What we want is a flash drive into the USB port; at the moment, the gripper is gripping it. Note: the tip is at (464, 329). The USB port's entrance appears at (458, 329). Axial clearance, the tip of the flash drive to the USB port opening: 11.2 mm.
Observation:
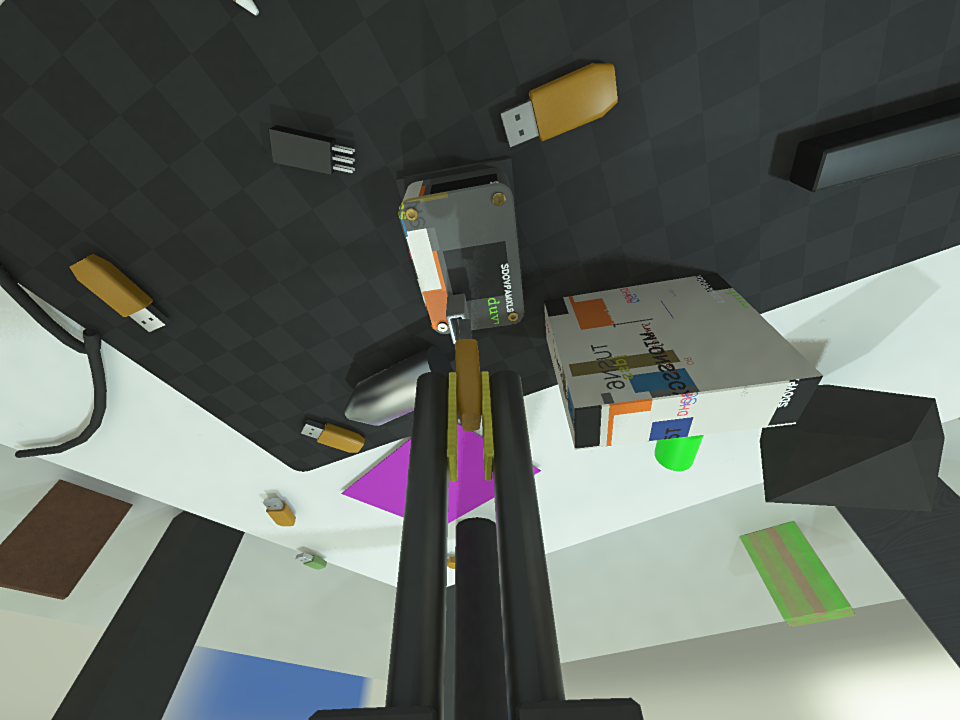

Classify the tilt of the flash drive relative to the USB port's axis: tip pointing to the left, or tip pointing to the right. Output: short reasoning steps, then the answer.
Tip at (464, 329)
30 mm back along its center line: (469, 392)
If it were straight, that would be at (464, 382)
The difference has a component of 5.4 px to the right
At about 2.95 px/mm, that's 5.4 / 2.95 = 1.8 mm
Its rear end leans asin(1.8 / 30) = 3° that way, so its tip points to the left
=> Left
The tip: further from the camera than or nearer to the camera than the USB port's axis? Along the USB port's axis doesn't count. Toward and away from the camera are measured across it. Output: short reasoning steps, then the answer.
Tip at (464, 329), USB port at (458, 329)
Gap along the axis ≈ 11.2 mm
Pushed straight in, it lands at (464, 313)
Its miss has a component of 16.4 px nearer to the camera
Scale that way ≈ 1.95 px/mm
Offset = 16.4 / 1.95 = 8.4 mm
=> Nearer
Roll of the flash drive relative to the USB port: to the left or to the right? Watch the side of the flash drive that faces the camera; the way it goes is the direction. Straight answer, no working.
Right
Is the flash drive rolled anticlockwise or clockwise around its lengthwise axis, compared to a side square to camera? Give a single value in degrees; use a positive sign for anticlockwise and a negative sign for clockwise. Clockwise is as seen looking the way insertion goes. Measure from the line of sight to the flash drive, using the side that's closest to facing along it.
-2
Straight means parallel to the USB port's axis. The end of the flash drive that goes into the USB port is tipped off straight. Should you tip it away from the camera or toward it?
away
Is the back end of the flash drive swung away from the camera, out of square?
Yes
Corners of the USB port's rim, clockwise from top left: (449, 318), (461, 316), (466, 340), (455, 341)
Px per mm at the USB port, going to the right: 2.3
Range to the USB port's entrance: 16.4 cm
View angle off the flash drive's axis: 47°
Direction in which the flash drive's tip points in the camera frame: [-0.07, -0.79, 0.61]
